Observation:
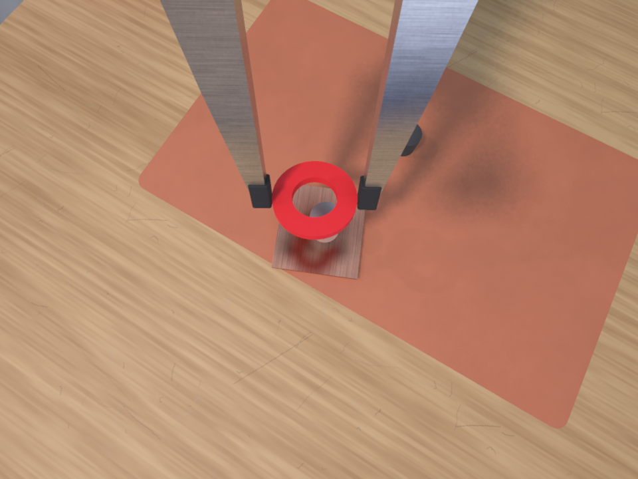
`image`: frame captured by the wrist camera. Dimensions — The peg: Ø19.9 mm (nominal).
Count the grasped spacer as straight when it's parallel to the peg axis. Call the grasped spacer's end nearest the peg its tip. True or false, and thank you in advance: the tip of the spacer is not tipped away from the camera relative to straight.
True
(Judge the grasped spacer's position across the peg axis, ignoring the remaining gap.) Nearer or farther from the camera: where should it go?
farther
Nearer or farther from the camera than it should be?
nearer
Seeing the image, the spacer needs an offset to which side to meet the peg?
The right
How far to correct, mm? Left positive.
-7 mm
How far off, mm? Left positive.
7 mm
